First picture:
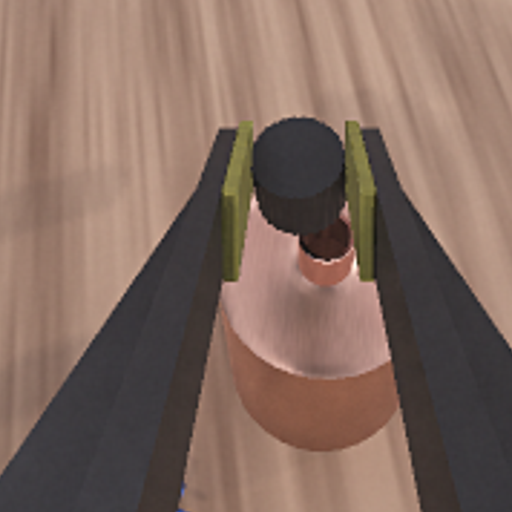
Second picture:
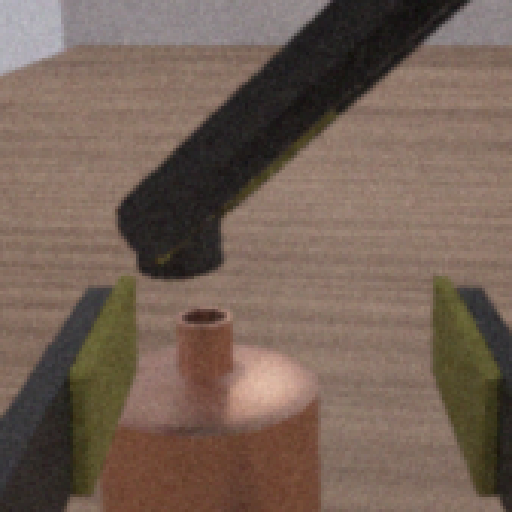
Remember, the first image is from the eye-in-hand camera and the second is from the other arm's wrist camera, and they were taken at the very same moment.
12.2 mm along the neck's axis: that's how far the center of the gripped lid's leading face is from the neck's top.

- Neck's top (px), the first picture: (326, 235)
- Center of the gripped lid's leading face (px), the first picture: (301, 194)
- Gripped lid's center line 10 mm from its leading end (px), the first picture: (298, 165)
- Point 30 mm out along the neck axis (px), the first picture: (331, 151)
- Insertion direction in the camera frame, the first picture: [0.00, 0.64, 0.77]
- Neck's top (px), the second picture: (203, 316)
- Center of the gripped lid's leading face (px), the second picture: (180, 264)
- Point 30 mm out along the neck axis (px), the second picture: (196, 167)
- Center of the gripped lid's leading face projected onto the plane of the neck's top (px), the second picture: (183, 324)
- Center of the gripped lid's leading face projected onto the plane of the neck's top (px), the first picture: (301, 225)

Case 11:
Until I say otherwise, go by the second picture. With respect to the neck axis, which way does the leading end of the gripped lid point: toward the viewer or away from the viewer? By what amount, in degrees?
Away, 3°

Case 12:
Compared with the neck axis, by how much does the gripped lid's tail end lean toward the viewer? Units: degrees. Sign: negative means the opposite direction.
3
